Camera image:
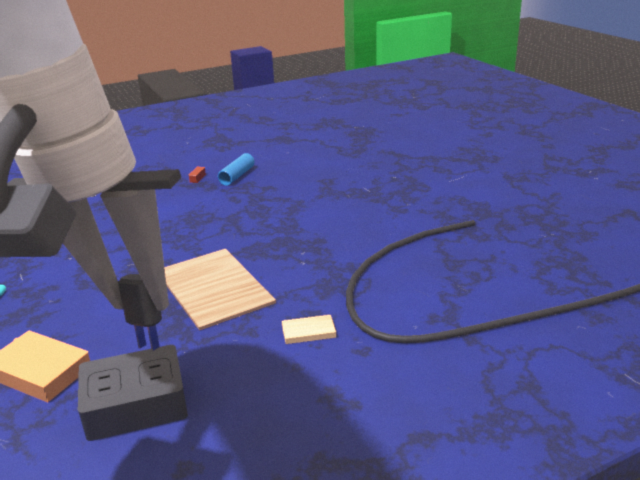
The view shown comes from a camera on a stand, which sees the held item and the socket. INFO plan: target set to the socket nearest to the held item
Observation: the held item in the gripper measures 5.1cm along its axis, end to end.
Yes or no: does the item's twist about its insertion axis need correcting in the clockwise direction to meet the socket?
Yes
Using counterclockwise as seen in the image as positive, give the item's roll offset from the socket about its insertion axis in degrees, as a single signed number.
43
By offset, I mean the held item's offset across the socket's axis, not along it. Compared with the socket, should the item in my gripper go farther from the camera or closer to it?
It should go closer to the camera.
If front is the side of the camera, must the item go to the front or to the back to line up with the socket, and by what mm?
To the front, 6.5 mm.
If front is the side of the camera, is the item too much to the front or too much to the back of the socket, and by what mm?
Too much to the back, 6.5 mm.
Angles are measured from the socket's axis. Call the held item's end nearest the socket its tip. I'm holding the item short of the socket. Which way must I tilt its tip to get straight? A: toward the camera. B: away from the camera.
B
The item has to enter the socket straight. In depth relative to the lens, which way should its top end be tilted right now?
Toward the lens
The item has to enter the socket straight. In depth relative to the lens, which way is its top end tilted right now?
Away from the lens
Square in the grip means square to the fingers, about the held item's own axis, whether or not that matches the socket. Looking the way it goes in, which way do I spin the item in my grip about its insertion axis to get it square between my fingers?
Counterclockwise
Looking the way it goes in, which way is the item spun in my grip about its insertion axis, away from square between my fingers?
Clockwise
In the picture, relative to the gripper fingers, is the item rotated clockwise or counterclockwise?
It's rotated clockwise.
